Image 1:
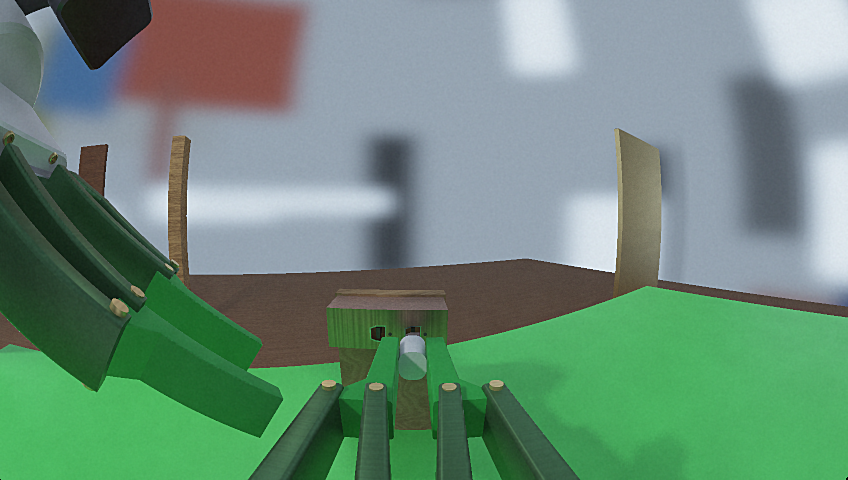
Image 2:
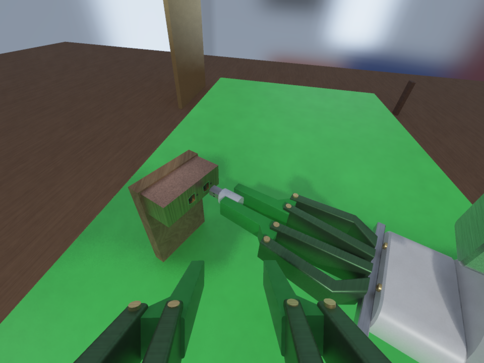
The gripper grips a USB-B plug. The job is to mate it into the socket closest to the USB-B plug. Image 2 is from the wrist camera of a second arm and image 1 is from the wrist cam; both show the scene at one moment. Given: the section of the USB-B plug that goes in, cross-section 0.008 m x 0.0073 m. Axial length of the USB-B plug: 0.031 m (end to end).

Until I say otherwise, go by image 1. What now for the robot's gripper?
It's lined up and straight, so slide it straight in.

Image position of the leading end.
(412, 339)

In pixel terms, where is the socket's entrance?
(412, 334)

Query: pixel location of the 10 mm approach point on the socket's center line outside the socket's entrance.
(412, 341)

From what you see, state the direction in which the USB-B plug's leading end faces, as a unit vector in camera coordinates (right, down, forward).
[-0.03, -0.04, 1.00]

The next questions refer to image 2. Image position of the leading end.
(211, 190)

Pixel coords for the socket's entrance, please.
(206, 187)

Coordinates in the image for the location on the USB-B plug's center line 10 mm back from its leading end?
(220, 194)

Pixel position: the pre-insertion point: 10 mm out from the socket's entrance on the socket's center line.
(214, 191)

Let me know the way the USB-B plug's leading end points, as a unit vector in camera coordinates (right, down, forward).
[-0.84, -0.39, 0.38]

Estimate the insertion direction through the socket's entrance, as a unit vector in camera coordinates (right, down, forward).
[-0.84, -0.39, 0.38]

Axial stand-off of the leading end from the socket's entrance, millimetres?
6.6 mm

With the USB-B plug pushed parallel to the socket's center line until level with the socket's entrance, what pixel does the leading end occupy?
(206, 187)

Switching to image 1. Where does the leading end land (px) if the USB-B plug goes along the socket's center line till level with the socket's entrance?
(412, 334)
